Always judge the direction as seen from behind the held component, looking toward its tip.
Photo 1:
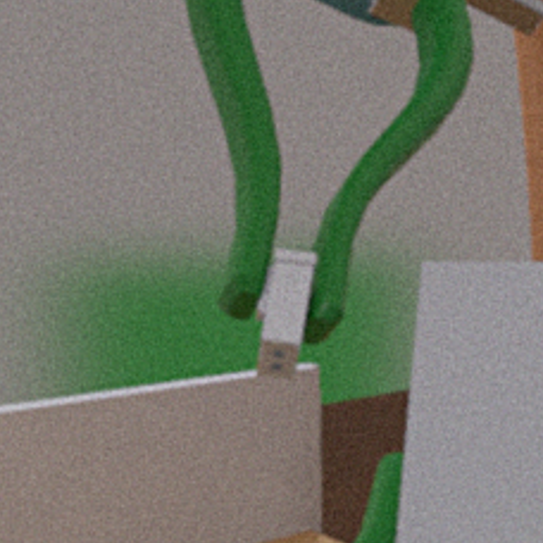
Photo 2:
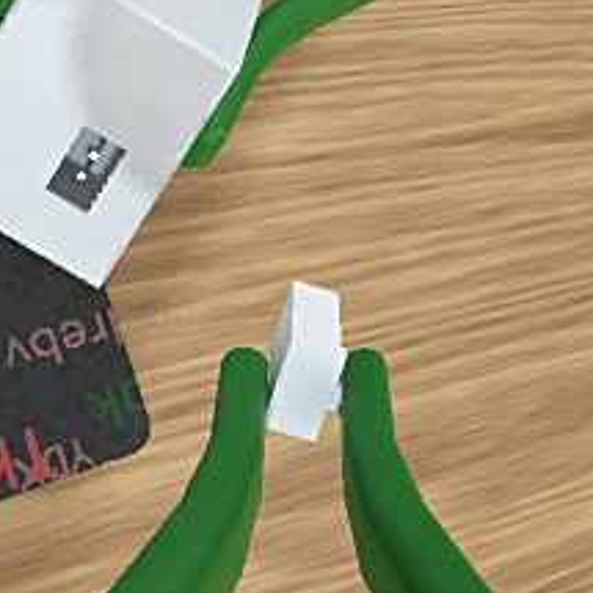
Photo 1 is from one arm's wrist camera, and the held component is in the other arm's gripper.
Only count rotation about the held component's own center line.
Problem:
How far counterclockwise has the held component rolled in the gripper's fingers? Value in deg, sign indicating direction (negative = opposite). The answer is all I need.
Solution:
-18
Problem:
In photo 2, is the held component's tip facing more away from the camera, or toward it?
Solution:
Away
